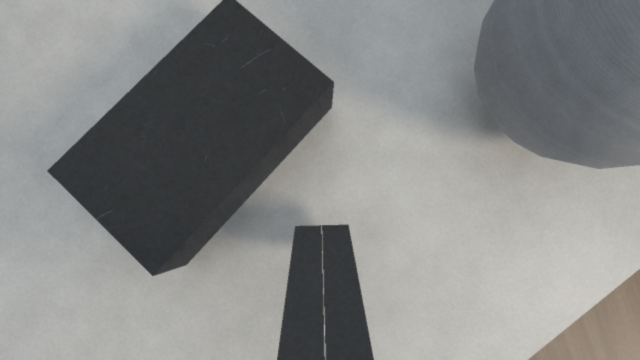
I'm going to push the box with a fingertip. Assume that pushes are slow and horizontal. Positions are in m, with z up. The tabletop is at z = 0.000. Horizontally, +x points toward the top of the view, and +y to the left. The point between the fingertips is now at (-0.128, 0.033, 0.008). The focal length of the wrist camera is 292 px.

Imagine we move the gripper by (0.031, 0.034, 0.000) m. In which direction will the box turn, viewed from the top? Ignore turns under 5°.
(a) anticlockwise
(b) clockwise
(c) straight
c

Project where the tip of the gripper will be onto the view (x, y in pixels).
(230, 153)

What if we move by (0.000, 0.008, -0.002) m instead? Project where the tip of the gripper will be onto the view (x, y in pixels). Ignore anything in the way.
(298, 239)

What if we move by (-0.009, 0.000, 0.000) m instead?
(322, 265)

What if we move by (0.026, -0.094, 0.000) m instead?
(581, 166)

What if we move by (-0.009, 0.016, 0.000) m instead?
(275, 265)
